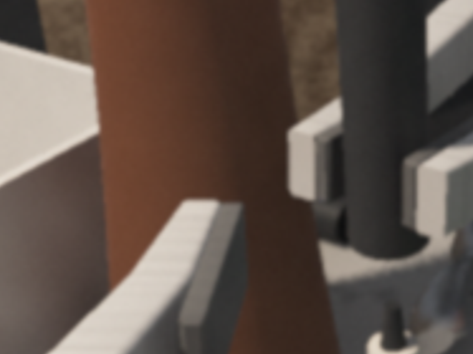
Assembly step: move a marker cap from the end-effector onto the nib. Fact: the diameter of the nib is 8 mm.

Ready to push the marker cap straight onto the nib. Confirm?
Yes. It's lined up and straight, so push it straight on.
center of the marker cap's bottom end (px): (389, 240)
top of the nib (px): (392, 304)
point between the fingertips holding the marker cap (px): (364, 183)
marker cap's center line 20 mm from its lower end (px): (384, 107)
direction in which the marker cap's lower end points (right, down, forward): [0.02, 0.86, 0.51]
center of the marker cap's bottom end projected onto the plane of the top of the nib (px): (392, 304)
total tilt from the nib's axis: 1°
